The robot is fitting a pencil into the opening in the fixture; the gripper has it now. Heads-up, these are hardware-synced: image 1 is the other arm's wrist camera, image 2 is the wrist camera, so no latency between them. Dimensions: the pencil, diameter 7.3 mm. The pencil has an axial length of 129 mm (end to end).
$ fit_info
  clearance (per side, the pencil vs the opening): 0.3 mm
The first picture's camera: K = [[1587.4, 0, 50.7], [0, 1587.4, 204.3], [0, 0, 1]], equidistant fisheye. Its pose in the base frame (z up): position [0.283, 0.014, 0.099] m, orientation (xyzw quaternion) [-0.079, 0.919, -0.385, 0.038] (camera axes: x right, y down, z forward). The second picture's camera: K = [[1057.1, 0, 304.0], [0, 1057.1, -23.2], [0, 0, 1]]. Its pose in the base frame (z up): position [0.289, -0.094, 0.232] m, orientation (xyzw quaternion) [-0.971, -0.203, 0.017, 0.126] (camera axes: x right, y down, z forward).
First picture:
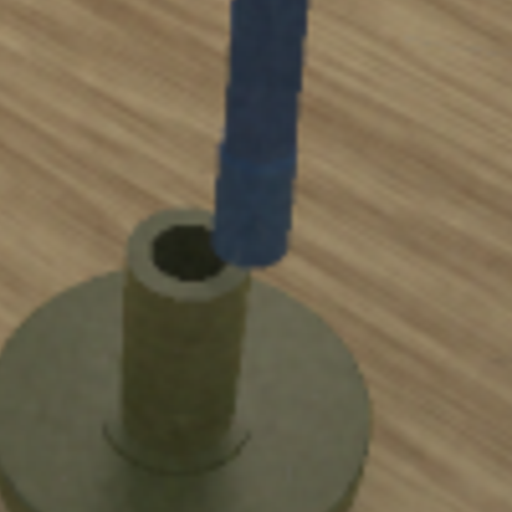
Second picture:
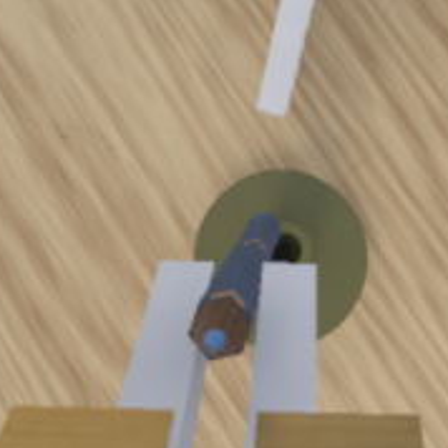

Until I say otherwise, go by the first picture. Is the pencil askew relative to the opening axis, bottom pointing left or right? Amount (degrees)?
1° right

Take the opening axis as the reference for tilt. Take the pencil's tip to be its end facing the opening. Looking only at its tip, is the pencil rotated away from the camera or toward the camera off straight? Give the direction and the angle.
Toward the camera, 6°

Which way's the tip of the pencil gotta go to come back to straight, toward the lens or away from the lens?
Away

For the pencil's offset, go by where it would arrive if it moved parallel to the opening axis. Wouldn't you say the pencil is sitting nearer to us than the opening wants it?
Yes

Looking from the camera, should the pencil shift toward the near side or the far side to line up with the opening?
Far side

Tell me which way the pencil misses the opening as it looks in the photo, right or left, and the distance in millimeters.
Right, 5.8 millimeters
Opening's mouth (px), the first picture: [189, 252]
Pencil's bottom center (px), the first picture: [249, 251]
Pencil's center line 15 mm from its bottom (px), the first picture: [260, 122]
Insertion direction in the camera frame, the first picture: [0.01, 0.71, 0.70]
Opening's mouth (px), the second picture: [284, 250]
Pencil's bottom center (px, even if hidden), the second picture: [264, 228]
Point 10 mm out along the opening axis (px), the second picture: [284, 250]
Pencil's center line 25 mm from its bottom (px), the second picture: [259, 240]
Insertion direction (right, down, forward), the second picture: [-0.02, 0.25, 0.97]
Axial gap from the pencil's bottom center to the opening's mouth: 3.7 mm
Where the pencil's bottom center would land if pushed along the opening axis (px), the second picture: [264, 229]
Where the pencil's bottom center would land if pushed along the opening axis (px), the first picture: [246, 278]

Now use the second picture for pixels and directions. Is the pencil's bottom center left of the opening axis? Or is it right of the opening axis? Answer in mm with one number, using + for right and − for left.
-4.4

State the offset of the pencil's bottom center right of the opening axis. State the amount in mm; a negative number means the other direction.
-4.4
